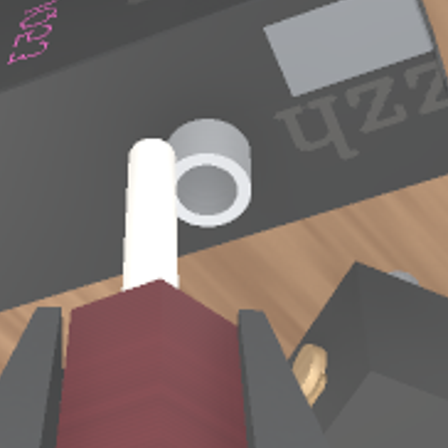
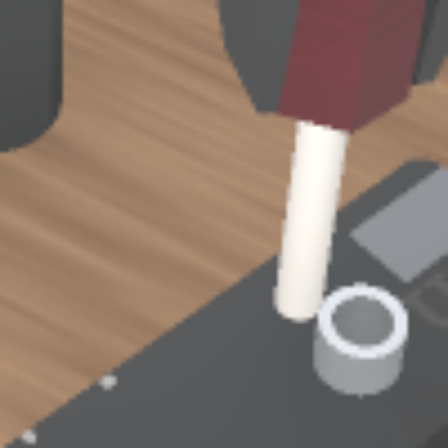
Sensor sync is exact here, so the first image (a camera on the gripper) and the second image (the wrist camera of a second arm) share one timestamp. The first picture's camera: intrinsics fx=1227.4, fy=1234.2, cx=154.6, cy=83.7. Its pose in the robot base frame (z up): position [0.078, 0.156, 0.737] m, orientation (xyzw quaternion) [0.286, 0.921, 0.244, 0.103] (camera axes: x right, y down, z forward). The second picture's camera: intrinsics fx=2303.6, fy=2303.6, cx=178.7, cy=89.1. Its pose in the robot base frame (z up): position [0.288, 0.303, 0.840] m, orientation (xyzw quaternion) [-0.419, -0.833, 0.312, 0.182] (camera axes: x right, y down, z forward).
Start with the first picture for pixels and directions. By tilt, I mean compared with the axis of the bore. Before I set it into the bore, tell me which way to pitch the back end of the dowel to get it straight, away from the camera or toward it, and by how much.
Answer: Away from the camera by 4°
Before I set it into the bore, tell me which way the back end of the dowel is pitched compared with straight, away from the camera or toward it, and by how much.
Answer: Toward the camera by 4°
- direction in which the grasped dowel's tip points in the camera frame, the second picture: [-0.06, 0.73, 0.68]
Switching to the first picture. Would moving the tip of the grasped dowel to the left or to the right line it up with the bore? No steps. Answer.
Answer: right
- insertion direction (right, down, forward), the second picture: [-0.04, 0.67, 0.74]
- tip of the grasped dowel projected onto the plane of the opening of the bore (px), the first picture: [152, 156]
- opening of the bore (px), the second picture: [363, 321]
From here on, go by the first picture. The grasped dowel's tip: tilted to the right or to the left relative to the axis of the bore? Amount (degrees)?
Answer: left, 2 degrees
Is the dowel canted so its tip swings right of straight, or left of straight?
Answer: Left
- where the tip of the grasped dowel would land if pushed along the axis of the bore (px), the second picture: [297, 304]
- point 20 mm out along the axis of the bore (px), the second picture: [380, 219]
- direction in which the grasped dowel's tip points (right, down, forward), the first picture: [0.01, -0.44, 0.90]
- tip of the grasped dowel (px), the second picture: [298, 302]
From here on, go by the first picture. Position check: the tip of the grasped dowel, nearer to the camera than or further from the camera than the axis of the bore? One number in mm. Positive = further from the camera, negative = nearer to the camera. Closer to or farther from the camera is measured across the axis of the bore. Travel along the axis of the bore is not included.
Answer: -4.6
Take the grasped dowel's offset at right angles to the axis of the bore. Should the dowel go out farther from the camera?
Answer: Yes
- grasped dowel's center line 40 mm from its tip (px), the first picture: [148, 369]
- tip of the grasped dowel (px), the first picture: [152, 158]
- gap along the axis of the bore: 0.4 mm
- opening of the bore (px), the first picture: [206, 190]
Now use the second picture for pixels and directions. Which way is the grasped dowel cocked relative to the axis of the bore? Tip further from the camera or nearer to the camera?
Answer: nearer
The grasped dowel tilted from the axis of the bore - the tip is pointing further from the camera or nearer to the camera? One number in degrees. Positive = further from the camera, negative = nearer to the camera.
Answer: -5
